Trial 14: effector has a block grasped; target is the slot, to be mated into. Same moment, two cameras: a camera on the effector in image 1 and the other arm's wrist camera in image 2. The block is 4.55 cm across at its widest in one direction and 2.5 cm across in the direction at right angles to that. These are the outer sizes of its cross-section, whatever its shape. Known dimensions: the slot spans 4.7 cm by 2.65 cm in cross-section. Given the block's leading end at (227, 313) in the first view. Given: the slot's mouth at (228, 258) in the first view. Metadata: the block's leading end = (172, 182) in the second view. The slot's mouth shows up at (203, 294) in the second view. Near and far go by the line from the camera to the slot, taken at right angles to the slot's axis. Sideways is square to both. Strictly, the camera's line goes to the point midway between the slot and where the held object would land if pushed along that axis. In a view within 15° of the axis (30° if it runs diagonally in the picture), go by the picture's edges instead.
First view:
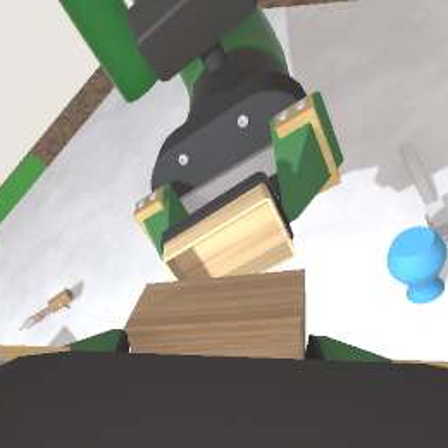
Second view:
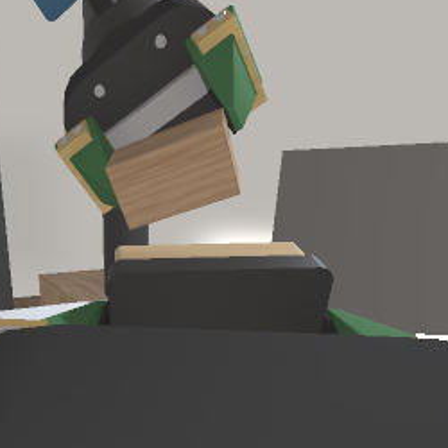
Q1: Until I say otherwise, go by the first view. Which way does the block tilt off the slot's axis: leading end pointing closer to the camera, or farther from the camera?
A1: Farther
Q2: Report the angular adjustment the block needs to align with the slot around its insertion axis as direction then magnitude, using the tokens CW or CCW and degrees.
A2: CCW 20
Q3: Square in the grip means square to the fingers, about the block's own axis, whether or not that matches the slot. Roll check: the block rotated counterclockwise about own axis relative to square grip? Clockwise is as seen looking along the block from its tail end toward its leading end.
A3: Yes
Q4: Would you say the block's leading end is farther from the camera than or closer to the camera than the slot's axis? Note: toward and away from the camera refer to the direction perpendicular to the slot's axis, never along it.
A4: Closer
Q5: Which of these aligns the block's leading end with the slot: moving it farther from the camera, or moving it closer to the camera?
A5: Farther
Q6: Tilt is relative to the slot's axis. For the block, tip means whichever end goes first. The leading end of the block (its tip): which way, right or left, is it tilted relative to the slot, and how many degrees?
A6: Right, 12°
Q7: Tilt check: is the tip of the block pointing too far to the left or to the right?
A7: right
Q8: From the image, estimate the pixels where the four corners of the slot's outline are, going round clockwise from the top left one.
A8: (165, 262), (267, 200), (293, 254), (196, 306)
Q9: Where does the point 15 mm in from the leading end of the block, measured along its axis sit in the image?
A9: (219, 342)
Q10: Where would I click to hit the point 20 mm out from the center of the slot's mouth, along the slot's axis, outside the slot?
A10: (232, 283)
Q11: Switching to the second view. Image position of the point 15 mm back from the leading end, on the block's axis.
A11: (175, 168)
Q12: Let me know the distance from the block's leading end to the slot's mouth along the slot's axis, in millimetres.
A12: 63.9
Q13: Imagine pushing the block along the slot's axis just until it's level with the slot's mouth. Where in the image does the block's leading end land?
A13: (194, 232)
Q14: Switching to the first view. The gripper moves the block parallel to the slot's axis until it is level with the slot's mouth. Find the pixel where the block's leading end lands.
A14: (215, 219)
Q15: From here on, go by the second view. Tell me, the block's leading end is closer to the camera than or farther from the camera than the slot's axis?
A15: Closer
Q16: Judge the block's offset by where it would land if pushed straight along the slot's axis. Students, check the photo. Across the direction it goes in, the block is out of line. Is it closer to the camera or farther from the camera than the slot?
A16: Closer
